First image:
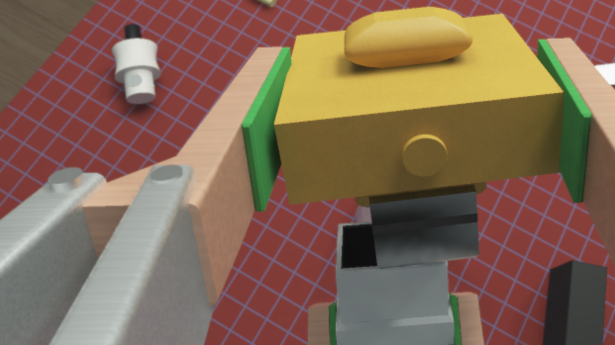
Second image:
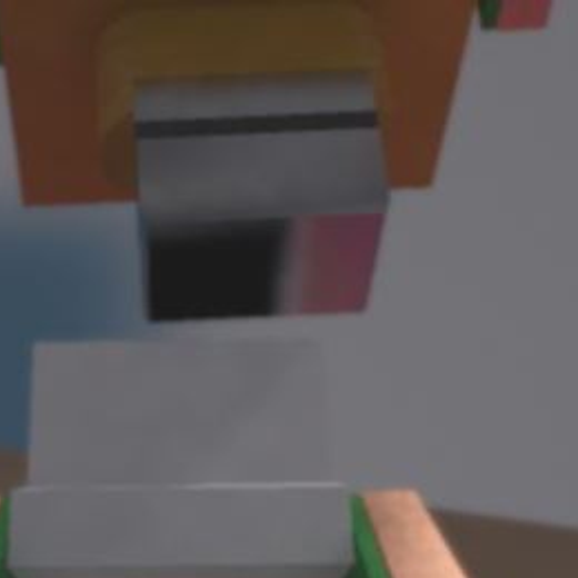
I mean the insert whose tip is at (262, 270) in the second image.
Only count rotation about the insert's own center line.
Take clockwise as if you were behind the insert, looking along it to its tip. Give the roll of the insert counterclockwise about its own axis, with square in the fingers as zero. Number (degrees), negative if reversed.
5
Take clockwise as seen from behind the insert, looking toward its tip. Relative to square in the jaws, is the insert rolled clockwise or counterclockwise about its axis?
Counterclockwise
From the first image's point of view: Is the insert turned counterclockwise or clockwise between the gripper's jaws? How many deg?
5° counterclockwise
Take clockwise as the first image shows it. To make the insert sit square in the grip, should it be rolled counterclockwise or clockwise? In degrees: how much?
5° clockwise
